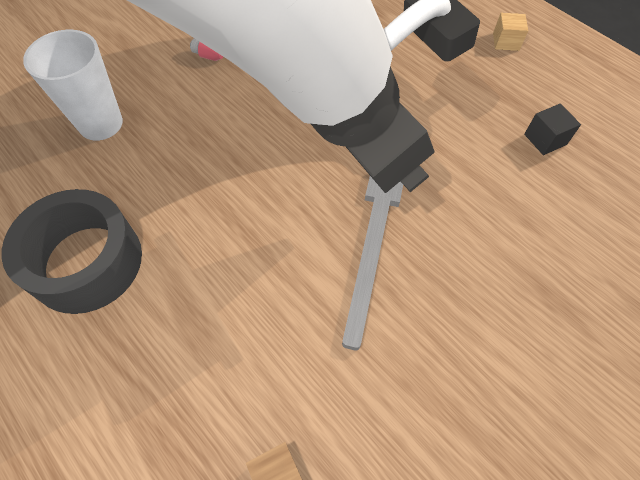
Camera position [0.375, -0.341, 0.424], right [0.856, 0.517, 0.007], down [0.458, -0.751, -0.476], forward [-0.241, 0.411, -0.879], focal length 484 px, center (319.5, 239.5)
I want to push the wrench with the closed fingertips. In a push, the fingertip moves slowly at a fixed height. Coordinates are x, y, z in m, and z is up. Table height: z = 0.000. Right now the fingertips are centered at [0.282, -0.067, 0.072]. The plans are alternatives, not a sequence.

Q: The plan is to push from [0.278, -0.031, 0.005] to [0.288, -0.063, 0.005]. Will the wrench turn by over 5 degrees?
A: No.

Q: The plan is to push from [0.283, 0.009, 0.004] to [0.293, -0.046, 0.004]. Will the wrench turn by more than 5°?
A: No.
